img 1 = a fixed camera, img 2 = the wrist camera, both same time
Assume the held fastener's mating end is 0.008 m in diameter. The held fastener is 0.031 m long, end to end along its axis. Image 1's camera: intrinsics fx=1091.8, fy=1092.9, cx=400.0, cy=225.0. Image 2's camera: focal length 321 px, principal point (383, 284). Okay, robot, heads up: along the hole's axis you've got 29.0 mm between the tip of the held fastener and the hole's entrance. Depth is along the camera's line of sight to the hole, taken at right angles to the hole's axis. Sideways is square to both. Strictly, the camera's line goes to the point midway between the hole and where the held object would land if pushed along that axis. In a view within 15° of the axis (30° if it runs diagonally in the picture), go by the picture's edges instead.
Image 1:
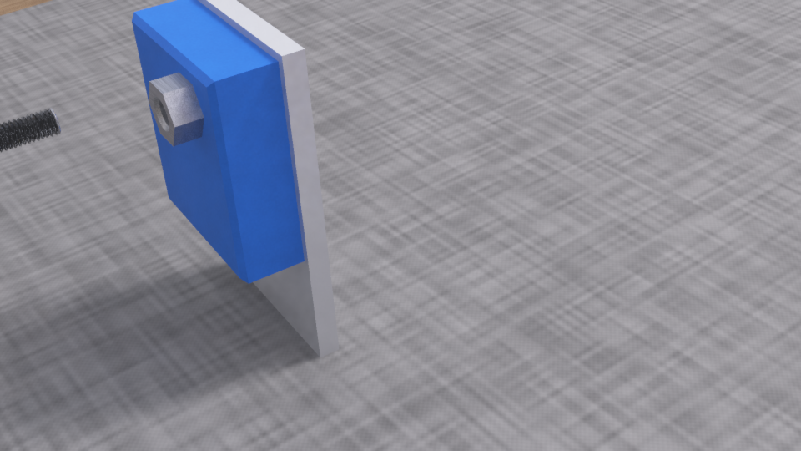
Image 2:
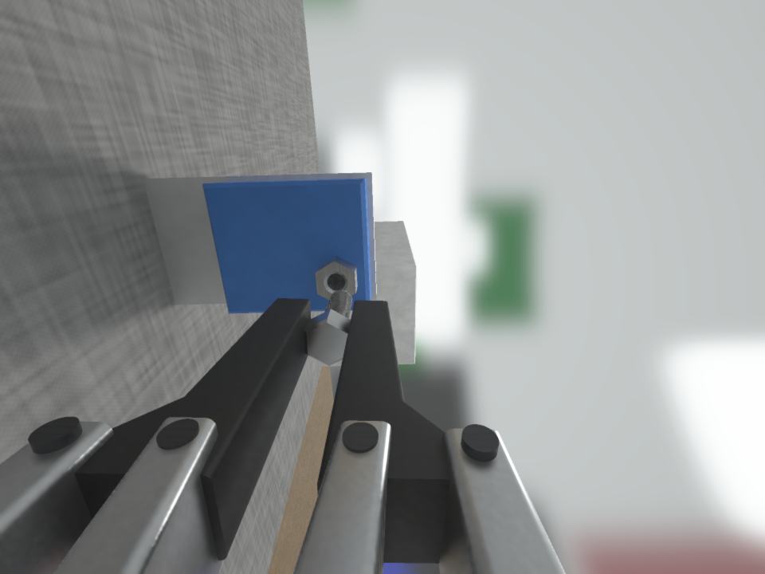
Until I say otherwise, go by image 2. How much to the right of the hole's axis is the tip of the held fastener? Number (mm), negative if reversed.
+4.3
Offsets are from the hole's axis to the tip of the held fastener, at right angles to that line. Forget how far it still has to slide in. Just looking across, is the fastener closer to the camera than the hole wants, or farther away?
closer
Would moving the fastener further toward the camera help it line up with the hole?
No
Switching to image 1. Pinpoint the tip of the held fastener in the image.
(55, 120)
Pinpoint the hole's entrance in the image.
(161, 114)
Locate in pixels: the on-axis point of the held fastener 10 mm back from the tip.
(20, 131)
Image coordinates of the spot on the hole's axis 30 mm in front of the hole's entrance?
(61, 146)
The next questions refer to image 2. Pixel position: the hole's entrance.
(335, 283)
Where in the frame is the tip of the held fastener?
(341, 299)
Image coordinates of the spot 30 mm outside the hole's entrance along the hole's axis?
(324, 310)
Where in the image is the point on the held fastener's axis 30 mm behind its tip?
(328, 342)
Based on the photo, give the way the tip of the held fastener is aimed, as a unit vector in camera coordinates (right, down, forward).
[-0.01, -0.33, 0.94]
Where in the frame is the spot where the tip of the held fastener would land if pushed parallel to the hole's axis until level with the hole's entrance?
(349, 275)
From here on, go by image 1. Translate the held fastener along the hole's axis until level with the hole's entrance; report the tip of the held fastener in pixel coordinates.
(152, 90)
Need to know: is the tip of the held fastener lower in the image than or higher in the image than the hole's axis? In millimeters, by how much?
higher, 7.1 mm
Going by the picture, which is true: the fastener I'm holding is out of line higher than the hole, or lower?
higher
